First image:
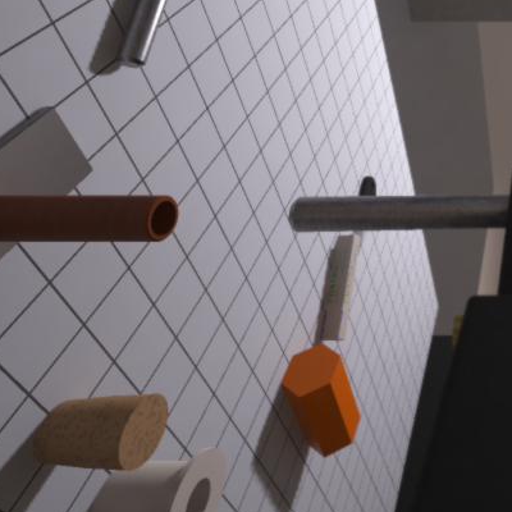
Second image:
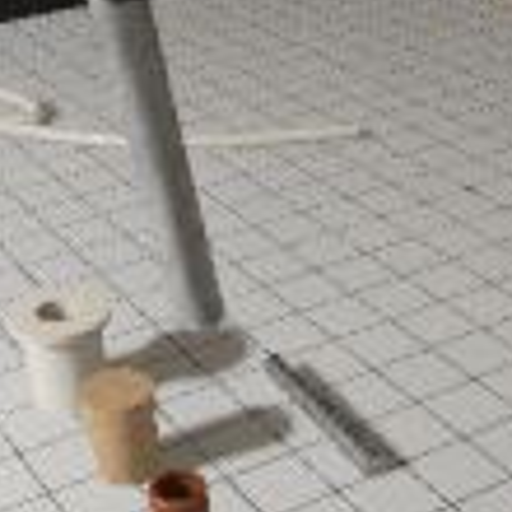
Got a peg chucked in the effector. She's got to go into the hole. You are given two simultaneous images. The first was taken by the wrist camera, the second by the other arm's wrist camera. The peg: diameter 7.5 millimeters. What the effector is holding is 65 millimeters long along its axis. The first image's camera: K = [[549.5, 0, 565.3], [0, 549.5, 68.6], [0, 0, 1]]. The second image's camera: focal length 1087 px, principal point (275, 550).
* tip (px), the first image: (292, 214)
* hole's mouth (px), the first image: (163, 218)
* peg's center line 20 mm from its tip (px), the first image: (388, 213)
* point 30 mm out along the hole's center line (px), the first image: (294, 218)
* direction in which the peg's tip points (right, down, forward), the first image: [-0.99, -0.03, -0.16]
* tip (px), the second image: (203, 323)
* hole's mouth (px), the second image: (177, 486)
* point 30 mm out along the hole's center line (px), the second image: (159, 334)
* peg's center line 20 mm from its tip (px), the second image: (170, 196)
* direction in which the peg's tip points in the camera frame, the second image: [0.19, 0.75, 0.63]
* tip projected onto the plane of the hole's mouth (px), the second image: (218, 495)
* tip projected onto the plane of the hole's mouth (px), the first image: (139, 214)
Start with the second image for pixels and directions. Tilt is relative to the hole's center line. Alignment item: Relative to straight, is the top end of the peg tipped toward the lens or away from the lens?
The top end is tipped 3° away from the lens.
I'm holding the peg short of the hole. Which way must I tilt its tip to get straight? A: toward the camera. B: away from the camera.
B
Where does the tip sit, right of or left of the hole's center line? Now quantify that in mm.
7 mm right
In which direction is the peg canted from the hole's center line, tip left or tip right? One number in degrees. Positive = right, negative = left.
+9
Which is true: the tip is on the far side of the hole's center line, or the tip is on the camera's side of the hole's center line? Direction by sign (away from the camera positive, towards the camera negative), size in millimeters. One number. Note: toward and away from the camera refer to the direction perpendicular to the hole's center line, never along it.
-4
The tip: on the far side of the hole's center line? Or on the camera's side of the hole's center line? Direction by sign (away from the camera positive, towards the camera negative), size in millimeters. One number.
-4
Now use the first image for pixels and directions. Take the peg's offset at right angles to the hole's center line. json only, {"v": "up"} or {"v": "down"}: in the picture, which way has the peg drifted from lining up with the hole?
{"v": "up"}
